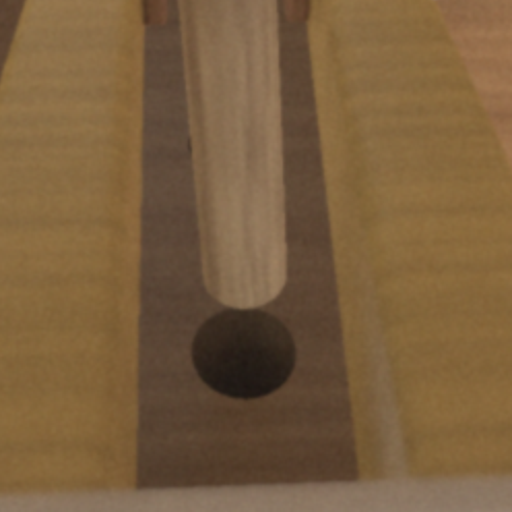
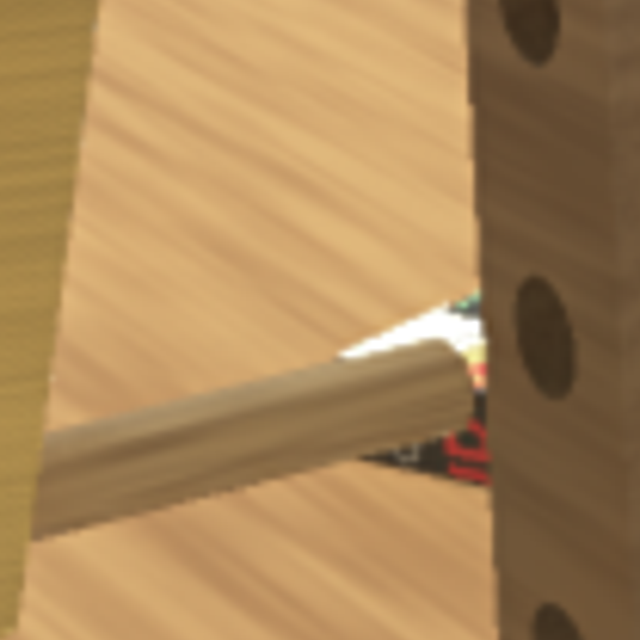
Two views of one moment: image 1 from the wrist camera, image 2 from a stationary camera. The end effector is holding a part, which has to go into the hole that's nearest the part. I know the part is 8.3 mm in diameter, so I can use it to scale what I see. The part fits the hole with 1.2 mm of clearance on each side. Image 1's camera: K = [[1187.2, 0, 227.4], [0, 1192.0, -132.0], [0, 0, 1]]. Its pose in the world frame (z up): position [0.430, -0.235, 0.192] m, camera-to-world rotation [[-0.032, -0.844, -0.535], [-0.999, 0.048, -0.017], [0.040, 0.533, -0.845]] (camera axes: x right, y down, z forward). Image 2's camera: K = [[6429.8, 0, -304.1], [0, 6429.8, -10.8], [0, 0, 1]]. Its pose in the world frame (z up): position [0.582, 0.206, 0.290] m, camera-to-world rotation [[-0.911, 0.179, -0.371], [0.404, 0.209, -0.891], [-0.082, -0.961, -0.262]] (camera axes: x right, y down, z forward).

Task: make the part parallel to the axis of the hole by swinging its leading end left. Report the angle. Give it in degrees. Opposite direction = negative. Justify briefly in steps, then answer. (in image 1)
Leading end at [245, 279]
30 mm back along its center line: [230, 47]
If it were straight, that would be at [256, 49]
The difference has a component of 26.1 px left
At about 11.51 px/mm, that's 26.1 / 11.51 = 2.3 mm
Its tail end leans asin(2.3 / 30) = 4° that way, so its leading end points right
=> 4
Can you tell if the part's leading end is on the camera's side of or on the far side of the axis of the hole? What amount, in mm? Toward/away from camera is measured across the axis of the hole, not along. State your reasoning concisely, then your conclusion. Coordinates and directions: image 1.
Image 1: leading end at [245, 279], hole at [243, 351]
Image 2: leading end at [455, 381], hole at [544, 338]
Let g be the gap along the axis, d the offset away from image 1's camera, and s the offset to the right in image 1
s ≈ -0.2 mm
In image 1 it looks 6.7 mm out along the axis: 0.58 g + 0.81 d = 6.7
In image 2 it looks 7.9 mm out along the axis: 0.9 g + 0.19 d + 0.38 s = 7.9
Solving: g = 8.4 mm, d = 2.3 mm
=> 2.3 mm to the far side
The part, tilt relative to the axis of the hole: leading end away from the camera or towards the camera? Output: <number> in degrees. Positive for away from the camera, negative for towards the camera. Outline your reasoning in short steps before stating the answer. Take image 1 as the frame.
If it were straight, the part would be seen about 39° from end-on
It's seen about 39° from end-on
Its tail end leans 39 - 39 = 0°
=> 0
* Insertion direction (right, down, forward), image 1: [-0.03, 0.85, 0.53]
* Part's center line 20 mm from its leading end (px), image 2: [246, 434]
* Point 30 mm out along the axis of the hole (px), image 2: [218, 405]
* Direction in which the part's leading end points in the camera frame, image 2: [0.90, -0.19, 0.38]
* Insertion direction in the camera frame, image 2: [0.93, -0.17, 0.32]
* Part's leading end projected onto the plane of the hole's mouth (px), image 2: [546, 362]
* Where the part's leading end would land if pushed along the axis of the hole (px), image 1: [242, 333]
